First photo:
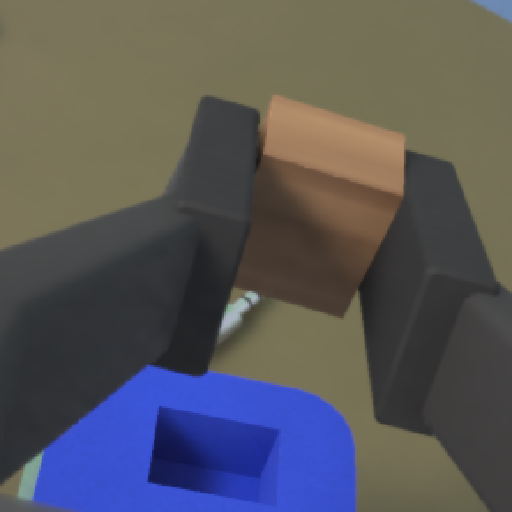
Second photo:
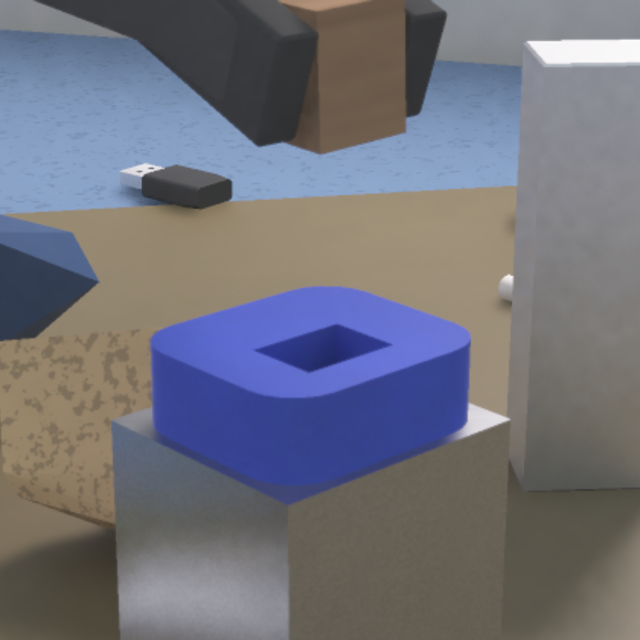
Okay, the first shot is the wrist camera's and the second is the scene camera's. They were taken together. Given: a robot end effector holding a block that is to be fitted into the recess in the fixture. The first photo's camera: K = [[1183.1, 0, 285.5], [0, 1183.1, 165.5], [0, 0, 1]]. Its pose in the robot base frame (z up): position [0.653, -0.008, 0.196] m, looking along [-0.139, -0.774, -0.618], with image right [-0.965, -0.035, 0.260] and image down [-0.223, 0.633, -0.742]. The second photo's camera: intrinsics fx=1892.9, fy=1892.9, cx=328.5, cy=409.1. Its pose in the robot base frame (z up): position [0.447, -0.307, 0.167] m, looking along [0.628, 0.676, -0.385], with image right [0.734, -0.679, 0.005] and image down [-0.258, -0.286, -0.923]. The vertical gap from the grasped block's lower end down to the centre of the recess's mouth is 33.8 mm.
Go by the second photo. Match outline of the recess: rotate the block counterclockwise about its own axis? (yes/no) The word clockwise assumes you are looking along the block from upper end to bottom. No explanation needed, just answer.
Yes
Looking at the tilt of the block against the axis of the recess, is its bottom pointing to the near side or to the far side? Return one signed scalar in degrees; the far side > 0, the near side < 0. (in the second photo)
1.6
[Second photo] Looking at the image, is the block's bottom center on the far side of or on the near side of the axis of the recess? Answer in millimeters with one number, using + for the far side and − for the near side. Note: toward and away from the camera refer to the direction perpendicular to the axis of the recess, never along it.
-3
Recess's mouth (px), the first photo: [216, 455]
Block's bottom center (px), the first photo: [282, 268]
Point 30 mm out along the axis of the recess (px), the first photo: [271, 308]
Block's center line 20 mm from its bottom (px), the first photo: [336, 145]
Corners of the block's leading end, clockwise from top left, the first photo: [225, 219], [347, 255], [342, 319], [213, 281]
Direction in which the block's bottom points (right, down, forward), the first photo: [-0.30, 0.73, 0.61]
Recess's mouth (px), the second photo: [323, 347]
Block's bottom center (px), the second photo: [339, 136]
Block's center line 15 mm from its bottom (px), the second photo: [336, 33]
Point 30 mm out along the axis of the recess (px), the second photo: [324, 156]
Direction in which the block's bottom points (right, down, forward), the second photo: [0.03, 0.91, 0.41]
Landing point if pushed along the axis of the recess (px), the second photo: [337, 353]
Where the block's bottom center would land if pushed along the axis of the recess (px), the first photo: [219, 435]
